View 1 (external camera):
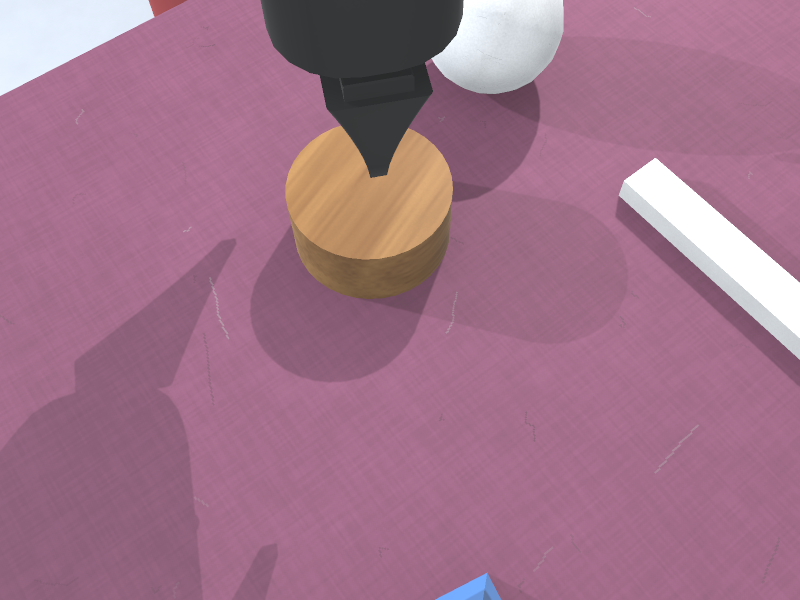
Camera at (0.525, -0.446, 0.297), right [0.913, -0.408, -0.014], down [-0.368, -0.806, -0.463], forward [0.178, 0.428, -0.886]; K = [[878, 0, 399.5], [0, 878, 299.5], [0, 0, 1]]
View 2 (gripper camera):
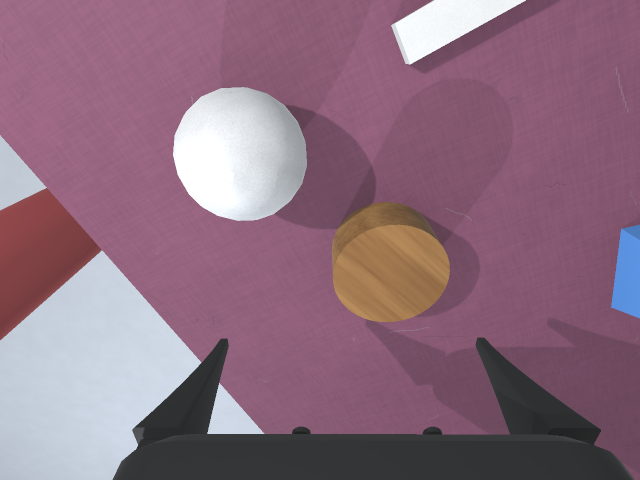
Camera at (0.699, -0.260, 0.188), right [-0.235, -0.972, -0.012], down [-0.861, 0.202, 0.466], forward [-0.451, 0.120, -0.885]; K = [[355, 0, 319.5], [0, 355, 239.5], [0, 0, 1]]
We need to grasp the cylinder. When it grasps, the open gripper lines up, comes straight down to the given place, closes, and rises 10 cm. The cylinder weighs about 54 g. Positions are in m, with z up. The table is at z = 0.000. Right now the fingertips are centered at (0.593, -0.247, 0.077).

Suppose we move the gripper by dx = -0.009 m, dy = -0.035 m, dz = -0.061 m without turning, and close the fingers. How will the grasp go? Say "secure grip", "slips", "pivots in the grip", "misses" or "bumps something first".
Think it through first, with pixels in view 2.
Open fingertips: (317, 265) and (499, 264)
Their height above the table: 0.016 m
Way in: clear.
The fingers overlap it by 0.014 m from their tips.
Width at the pads: 0.061 m
Once gripped, the pads press on it head-on.
Weight: about 54 g
Center of mass: (386, 262), 0.001 m horizontally from the middle of where it's gripped
The pads can hold that.
Answer: secure grip
